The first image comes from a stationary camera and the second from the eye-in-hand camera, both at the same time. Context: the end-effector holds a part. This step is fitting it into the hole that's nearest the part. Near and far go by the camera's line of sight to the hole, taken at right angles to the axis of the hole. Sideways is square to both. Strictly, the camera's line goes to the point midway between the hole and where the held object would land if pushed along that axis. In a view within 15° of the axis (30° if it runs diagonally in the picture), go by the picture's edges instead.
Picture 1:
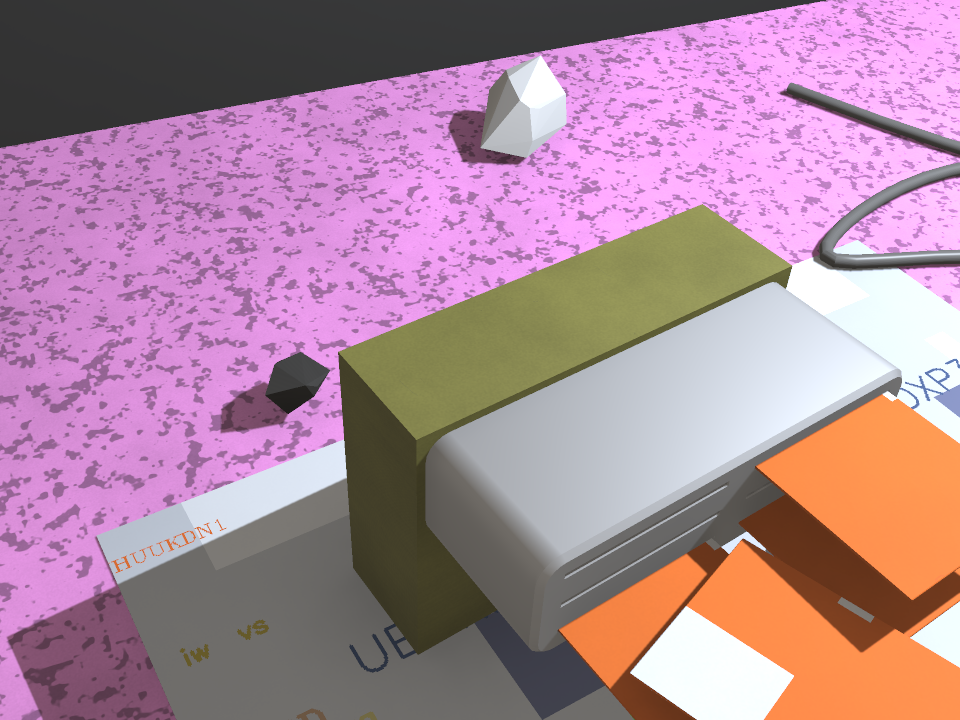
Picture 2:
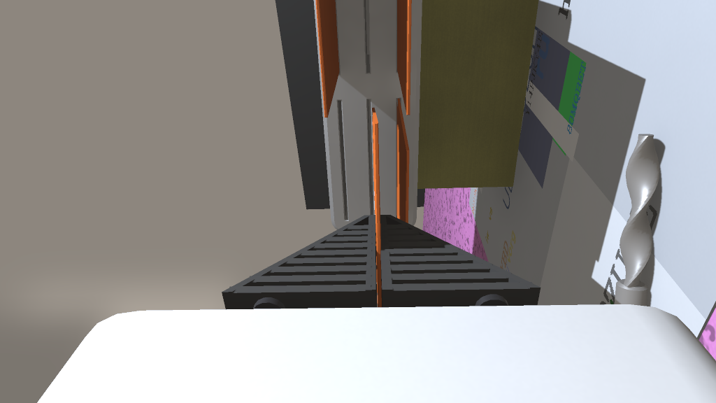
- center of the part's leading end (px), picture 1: (689, 602)
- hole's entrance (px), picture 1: (644, 556)
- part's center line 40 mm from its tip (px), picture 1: (834, 696)
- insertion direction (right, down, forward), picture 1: [-0.57, -0.56, 0.60]
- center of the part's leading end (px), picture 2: (375, 179)
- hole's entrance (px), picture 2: (370, 163)
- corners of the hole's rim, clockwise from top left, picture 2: (367, 102), (370, 102), (373, 217), (370, 217)
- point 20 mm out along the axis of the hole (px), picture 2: (370, 185)
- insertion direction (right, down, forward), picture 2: [0.03, -0.48, 0.88]
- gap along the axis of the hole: 16 mm
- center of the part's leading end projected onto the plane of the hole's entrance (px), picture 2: (374, 161)
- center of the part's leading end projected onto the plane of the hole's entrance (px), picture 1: (646, 559)
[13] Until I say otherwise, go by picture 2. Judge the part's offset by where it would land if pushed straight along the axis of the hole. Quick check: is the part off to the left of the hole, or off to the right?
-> It's off to the right.
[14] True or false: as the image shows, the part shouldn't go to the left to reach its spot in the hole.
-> False
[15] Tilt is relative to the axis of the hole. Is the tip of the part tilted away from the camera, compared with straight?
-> Yes
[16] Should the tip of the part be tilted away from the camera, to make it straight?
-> No
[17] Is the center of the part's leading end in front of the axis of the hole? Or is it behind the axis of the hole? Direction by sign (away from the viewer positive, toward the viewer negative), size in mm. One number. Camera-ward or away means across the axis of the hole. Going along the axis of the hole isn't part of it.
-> -1
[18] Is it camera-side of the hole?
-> Yes.
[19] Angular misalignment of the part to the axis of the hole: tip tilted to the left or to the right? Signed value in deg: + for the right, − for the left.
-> 0
